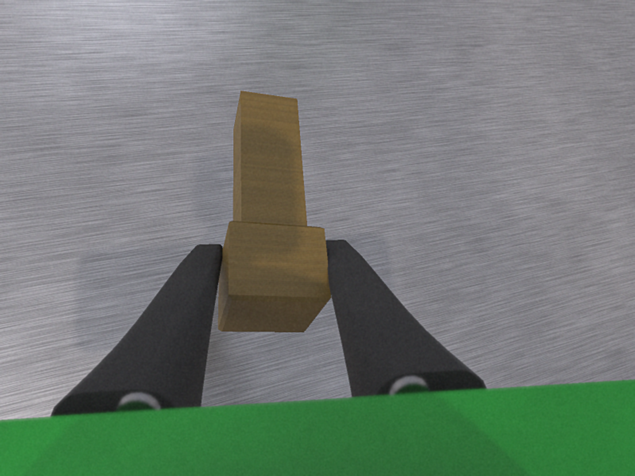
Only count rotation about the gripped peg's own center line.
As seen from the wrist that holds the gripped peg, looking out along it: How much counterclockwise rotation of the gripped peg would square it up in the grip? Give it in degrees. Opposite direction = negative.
11.8
